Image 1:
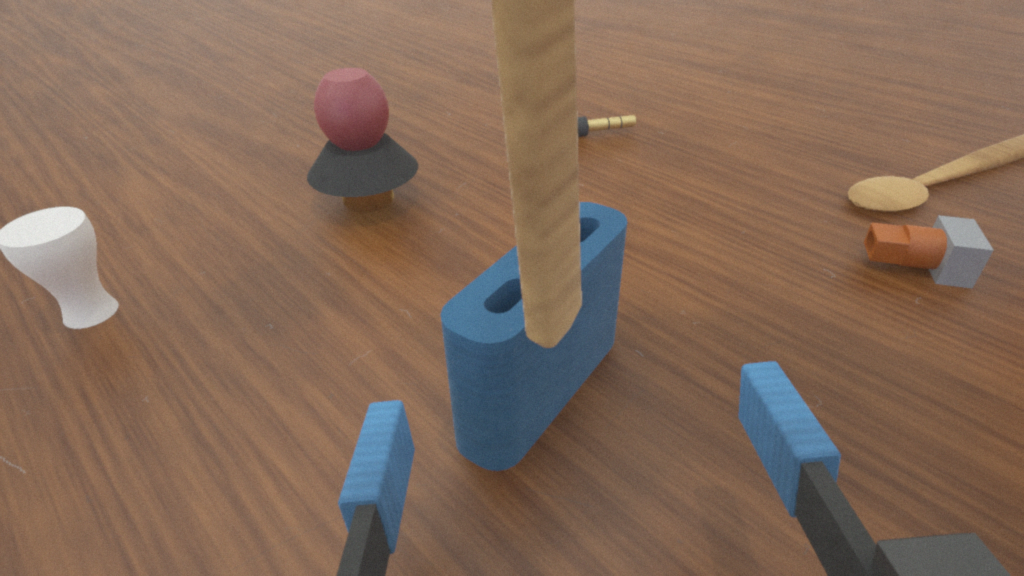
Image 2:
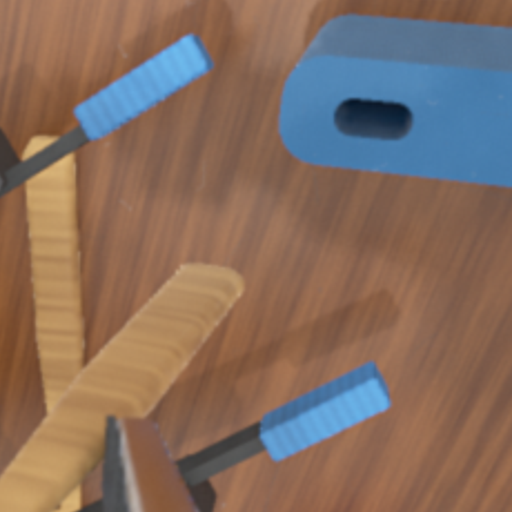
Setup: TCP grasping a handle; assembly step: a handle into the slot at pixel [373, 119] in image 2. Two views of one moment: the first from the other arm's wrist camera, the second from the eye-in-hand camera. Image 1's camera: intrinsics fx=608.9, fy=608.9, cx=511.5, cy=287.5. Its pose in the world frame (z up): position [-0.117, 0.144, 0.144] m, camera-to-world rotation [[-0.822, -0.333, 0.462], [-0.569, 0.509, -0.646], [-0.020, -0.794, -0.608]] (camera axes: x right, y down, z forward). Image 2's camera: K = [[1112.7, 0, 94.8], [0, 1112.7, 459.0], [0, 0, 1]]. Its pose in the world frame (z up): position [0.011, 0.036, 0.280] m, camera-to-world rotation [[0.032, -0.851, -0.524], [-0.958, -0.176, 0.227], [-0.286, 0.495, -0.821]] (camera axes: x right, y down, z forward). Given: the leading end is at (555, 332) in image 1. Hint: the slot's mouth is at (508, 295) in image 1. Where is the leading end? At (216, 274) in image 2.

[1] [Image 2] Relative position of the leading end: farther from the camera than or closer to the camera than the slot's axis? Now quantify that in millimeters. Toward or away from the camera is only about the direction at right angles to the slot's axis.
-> Farther, 35 mm
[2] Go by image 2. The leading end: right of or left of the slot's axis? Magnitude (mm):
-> Left, 16 mm
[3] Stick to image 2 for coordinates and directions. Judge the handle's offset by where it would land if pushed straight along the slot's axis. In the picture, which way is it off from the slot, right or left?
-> left
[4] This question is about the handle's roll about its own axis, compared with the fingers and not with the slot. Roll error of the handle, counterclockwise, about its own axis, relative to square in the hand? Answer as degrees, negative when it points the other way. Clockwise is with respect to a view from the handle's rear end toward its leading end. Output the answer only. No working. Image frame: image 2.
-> 0
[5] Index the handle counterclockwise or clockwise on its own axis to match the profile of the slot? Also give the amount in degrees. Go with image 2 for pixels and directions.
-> 0 deg
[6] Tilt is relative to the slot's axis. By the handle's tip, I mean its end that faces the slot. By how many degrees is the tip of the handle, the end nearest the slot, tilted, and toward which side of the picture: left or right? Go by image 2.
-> 5° to the right
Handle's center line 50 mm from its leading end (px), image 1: (538, 65)
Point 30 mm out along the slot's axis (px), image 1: (504, 190)
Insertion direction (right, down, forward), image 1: [0.02, 0.79, 0.61]
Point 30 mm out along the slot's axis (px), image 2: (359, 160)
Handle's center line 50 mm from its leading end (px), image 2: (133, 370)
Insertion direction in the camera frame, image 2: [0.29, -0.50, 0.82]
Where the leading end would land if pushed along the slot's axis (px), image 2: (234, 241)
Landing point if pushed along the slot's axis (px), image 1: (553, 406)
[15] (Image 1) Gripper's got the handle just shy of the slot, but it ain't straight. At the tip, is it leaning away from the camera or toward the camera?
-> Away
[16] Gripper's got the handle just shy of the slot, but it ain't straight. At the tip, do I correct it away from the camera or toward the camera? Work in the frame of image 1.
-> Toward
